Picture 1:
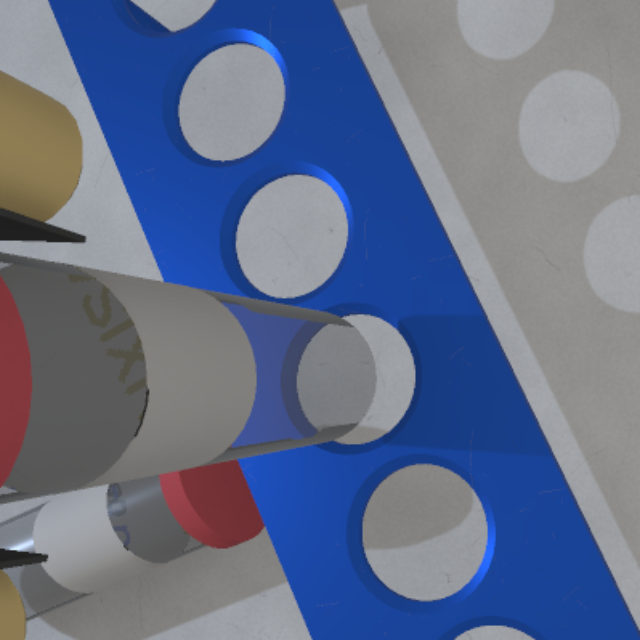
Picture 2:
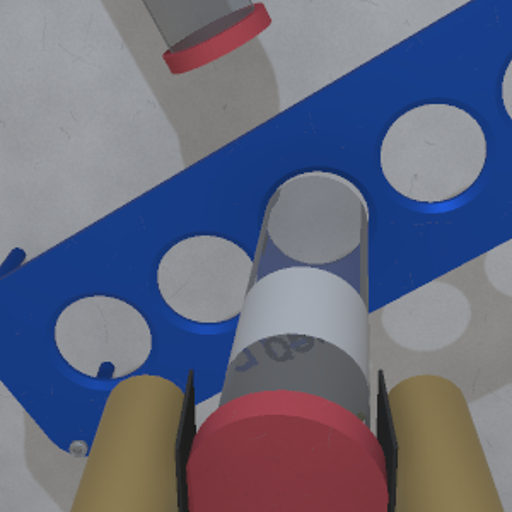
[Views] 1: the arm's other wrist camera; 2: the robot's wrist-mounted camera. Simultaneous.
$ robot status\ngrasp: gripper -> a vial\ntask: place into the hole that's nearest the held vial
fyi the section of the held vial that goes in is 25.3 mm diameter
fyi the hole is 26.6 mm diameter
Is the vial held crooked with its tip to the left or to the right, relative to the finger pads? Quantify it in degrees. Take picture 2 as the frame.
Right, 5°
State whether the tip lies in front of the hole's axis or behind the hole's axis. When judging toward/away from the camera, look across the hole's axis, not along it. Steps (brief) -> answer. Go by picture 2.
Picture 2: tip at [315, 220], hole at [317, 222]
Picture 1: tip at [315, 377], hole at [350, 378]
Let g be the gap along the axis, d the offset away from picture 2's camera, and s the offset to the right in picture 2
s ≈ -0.4 mm
In picture 2 it looks -0.4 mm out along the axis: 0.42 g + 0.91 d = -0.4
In picture 1 it looks 6.2 mm out along the axis: 0.48 g - 0.86 d + 0.18 s = 6.2
Solving: g = 6.7 mm, d = -3.5 mm
So: In front
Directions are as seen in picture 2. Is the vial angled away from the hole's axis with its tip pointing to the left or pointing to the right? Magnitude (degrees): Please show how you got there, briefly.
Tip at [315, 220]
50 mm back along its center line: [301, 349]
If it were straight, that would be at [326, 334]
The difference has a component of 26.7 px to the left
At about 5.37 px/mm, that's 26.7 / 5.37 = 5.0 mm
Its tail end leans asin(5.0 / 50) = 6° that way, so its tip points to the right
So: Right, 6°
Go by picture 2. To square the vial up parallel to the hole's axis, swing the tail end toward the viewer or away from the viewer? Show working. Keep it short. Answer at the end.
Tip at [315, 220]
50 mm back along its center line: [301, 349]
If it were straight, that would be at [326, 334]
The difference has a component of 14.2 px away from the viewer
At about 4.67 px/mm, that's 14.2 / 4.67 = 3.0 mm
Its tail end leans asin(3.0 / 50) = 3° that way, so its tip points toward the viewer
So: Toward
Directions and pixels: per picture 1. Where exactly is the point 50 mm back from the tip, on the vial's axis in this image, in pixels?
[123, 377]
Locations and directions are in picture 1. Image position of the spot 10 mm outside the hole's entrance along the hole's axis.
[323, 372]
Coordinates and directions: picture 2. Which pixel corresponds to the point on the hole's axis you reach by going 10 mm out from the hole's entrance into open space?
[319, 239]
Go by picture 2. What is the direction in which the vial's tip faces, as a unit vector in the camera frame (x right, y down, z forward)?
[0.10, -0.36, 0.93]
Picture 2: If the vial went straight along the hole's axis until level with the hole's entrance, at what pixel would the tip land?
[314, 209]
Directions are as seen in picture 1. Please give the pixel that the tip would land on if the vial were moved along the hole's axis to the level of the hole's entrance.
[333, 380]
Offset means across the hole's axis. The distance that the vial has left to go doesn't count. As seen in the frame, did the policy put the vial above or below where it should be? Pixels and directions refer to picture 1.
Below
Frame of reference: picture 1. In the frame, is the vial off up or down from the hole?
down
